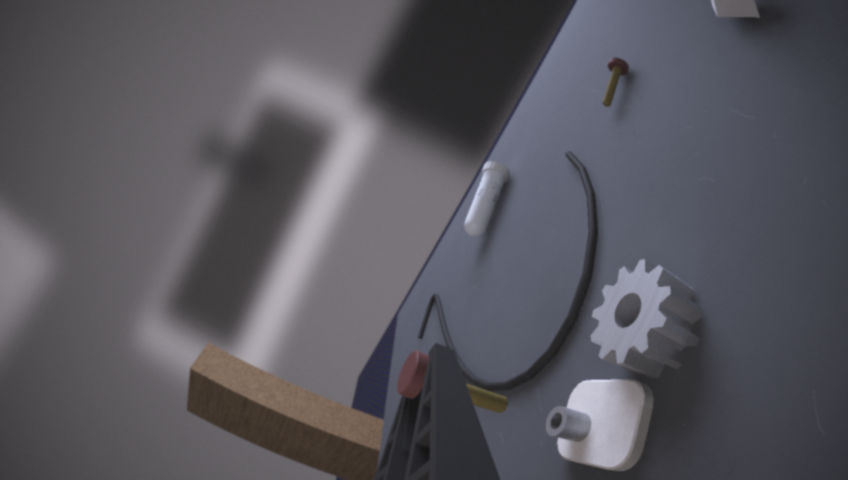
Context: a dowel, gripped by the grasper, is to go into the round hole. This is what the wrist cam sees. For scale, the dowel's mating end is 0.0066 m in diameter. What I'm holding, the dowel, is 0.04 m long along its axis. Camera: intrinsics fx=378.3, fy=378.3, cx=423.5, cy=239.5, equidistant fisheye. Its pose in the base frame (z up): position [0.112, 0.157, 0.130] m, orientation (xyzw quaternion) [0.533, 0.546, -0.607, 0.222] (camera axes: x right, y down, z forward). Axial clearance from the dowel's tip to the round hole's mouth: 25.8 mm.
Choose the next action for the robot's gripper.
It's lined up and straight, so guide it straight in.

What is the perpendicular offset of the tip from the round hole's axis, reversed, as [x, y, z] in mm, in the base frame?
[0.0, 0.0, 0.0]

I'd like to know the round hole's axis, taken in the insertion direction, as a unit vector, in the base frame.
[0.00, 0.00, -1.00]

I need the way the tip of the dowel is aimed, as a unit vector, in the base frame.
[0.00, -0.01, -1.00]
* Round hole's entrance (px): (556, 420)
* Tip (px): (504, 405)
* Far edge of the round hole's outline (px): (551, 419)
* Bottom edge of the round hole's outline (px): (553, 429)
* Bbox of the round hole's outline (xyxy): [550, 412, 562, 429]
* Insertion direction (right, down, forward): [0.89, 0.43, 0.17]
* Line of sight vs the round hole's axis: 52°
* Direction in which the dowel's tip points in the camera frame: [0.89, 0.42, 0.17]
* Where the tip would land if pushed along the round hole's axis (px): (556, 420)
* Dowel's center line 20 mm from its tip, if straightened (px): (457, 390)
